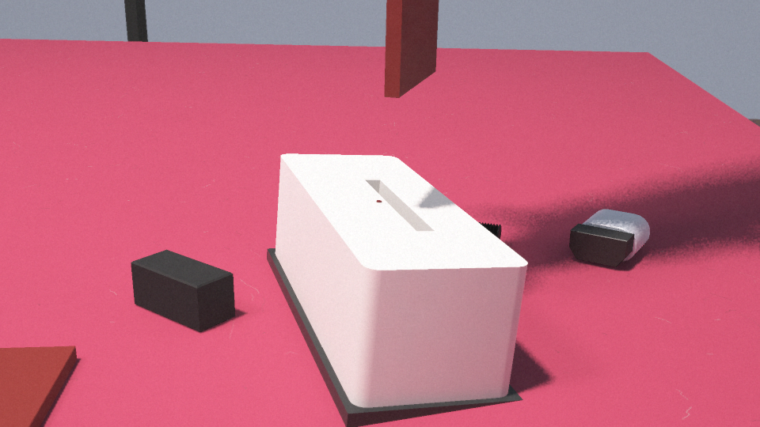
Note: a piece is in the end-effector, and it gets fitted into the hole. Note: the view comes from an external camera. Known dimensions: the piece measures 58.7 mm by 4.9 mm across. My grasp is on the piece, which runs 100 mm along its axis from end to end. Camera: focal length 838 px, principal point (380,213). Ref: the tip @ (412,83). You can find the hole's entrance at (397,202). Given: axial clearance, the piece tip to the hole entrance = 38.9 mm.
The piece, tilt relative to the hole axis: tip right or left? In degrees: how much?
Right, 4°

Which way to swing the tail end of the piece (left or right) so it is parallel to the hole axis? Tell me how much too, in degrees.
Right, 4°

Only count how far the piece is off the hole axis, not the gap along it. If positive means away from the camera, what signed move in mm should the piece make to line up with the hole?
-13.9 mm

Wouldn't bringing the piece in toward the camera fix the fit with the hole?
Yes

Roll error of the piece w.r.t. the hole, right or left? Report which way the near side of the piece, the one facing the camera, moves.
Left

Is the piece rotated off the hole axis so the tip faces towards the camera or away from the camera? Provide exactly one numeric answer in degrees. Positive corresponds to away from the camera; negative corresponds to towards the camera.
1

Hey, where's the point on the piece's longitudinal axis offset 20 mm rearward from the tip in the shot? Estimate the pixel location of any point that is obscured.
(414,24)

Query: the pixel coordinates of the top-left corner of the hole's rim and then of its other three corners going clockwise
(364,178), (380,178), (436,230), (417,230)

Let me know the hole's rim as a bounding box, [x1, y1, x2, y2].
[364, 178, 436, 230]

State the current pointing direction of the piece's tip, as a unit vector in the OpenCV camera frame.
[-0.02, 0.95, 0.31]

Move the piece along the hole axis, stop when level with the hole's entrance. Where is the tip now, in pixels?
(401,191)
